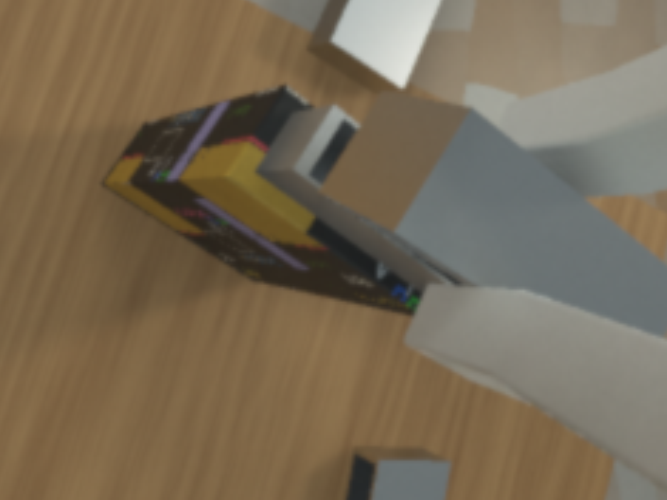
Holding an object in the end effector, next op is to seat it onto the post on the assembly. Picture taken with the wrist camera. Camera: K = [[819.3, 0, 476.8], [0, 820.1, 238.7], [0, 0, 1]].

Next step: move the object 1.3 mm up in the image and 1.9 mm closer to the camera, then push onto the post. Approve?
Not yet. Tilt the object's rear end 11° up in the image and 6° farther from the camera, pivoting on its leading end. Turn it 4° clockwise, as seen from its rear end. Then make that move, and push it straight on.
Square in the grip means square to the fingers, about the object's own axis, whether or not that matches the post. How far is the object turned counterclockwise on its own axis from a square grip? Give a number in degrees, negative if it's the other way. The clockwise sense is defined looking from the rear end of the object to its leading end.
0
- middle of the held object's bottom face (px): (464, 220)
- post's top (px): (408, 210)
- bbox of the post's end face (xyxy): [292, 104, 505, 304]
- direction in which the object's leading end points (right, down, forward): [-0.49, -0.23, 0.84]
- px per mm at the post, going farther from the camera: 4.8
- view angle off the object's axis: 32°
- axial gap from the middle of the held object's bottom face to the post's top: 14.3 mm
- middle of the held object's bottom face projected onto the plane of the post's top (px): (417, 218)
